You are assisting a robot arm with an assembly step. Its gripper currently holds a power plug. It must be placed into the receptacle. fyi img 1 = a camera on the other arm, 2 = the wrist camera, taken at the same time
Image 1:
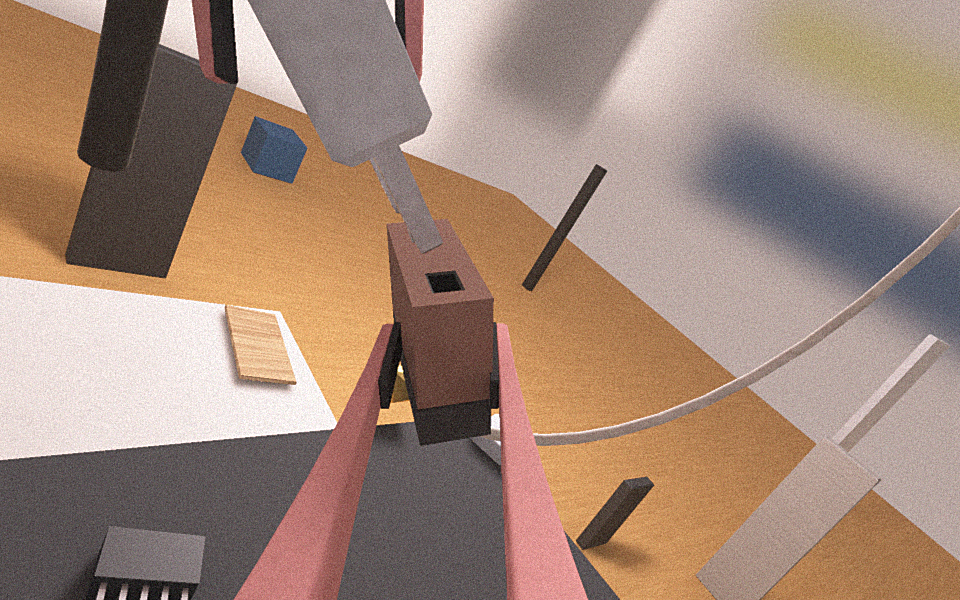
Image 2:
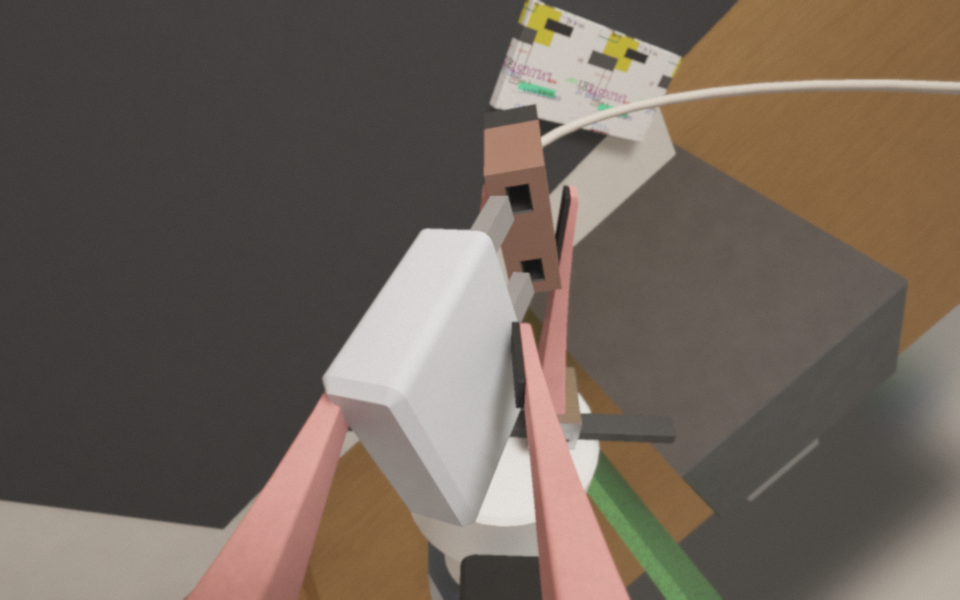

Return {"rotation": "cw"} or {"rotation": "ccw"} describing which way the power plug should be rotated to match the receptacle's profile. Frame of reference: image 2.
{"rotation": "cw"}
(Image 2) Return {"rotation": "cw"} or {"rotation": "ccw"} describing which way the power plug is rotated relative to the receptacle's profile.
{"rotation": "ccw"}
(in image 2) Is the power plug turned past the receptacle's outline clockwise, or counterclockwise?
counterclockwise
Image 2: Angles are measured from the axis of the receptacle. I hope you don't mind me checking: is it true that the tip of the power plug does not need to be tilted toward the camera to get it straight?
Yes
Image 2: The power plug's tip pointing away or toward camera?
toward
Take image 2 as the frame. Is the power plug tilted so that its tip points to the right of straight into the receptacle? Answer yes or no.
yes
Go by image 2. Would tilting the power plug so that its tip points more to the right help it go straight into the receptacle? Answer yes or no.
no
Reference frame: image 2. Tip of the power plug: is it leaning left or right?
Right.
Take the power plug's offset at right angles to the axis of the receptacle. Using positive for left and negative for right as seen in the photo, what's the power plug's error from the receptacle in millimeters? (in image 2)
+2.9 mm
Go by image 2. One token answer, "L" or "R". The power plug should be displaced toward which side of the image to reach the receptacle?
R
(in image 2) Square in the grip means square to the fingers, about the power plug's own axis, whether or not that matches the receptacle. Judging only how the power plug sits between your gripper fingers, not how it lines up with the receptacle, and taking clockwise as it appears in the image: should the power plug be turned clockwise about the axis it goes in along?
Yes
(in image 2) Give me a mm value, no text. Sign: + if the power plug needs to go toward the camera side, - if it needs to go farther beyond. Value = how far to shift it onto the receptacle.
-2.3
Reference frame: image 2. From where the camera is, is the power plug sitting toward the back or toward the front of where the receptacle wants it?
front
